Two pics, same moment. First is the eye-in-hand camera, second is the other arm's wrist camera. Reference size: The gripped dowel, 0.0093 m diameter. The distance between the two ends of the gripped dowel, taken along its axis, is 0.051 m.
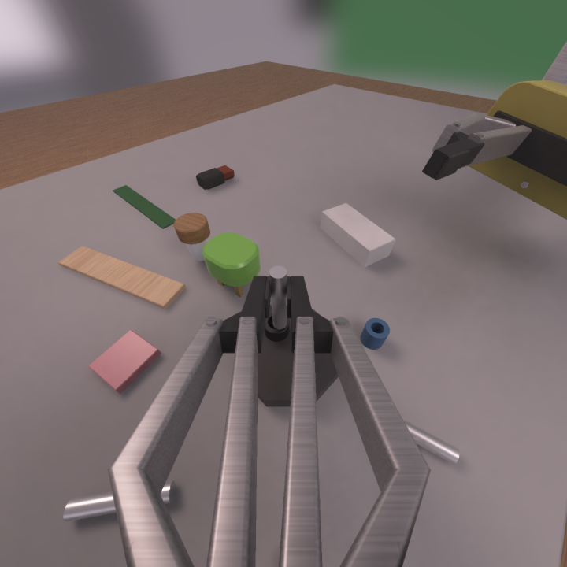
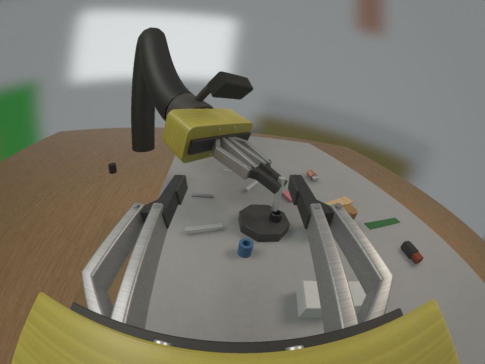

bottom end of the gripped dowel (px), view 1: (279, 323)
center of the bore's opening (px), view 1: (276, 321)
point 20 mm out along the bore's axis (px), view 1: (275, 304)
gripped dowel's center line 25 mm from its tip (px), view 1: (279, 301)
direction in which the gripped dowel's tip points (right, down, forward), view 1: [0.00, 0.65, 0.76]
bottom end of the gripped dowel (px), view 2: (274, 209)
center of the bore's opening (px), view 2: (276, 212)
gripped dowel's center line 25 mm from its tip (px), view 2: (278, 194)
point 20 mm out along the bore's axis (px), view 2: (279, 200)
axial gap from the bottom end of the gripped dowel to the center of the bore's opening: 4.0 mm
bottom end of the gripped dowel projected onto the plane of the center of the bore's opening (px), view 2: (273, 212)
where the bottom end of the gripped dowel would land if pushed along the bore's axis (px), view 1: (279, 326)
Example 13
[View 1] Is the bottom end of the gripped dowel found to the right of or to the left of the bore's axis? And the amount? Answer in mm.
2.3 mm right
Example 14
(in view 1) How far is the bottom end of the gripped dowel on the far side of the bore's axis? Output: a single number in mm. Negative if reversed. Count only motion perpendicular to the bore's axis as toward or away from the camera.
-4.0
